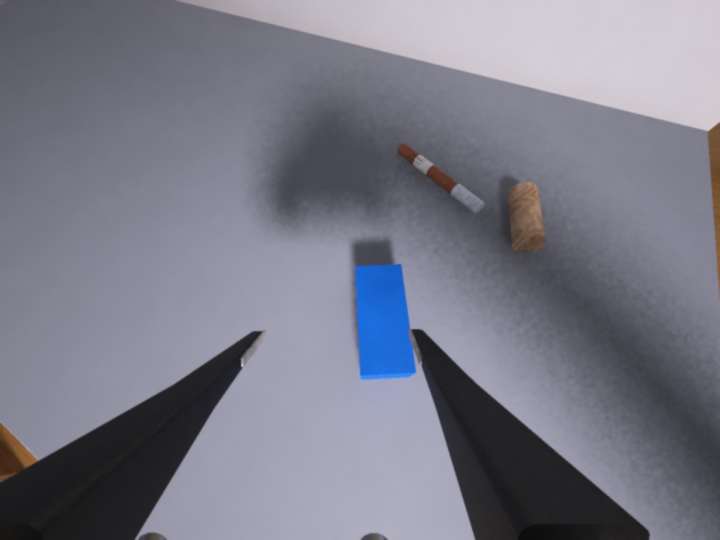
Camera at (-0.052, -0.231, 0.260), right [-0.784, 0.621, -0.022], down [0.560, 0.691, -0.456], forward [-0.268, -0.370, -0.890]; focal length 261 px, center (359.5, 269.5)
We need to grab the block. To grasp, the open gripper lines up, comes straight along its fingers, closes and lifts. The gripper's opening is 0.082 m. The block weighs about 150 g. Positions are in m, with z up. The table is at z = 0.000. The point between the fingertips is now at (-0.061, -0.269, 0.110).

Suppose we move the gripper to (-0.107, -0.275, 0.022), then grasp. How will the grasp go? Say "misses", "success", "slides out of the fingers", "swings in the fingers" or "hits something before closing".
success

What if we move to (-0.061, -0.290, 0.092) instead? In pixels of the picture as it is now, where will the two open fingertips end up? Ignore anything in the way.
(260, 316) and (383, 314)

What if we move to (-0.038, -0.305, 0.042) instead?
(248, 337) and (346, 336)

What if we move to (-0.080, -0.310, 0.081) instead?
(275, 285) and (384, 283)

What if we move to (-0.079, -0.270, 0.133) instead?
(279, 301) and (439, 299)
